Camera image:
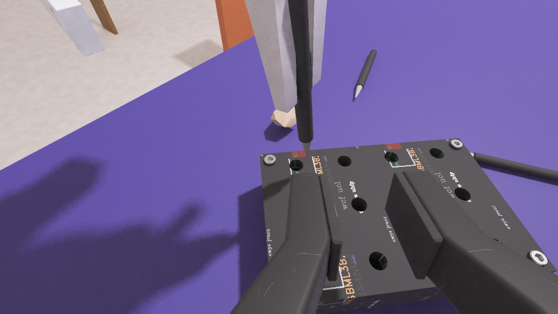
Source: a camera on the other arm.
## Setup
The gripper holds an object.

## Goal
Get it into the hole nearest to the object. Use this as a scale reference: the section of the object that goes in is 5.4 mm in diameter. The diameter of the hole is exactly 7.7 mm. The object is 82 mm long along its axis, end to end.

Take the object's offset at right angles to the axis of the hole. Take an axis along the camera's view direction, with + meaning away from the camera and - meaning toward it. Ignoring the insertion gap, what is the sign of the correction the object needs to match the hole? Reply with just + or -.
+

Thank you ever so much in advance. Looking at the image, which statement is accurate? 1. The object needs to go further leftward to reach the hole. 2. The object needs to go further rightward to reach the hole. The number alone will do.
1

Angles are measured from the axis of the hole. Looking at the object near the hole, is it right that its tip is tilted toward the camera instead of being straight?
No

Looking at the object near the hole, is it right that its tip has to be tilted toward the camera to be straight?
Yes

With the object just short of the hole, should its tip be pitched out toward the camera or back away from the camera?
Out toward the camera

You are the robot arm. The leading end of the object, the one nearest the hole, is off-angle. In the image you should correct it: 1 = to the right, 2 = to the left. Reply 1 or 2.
2
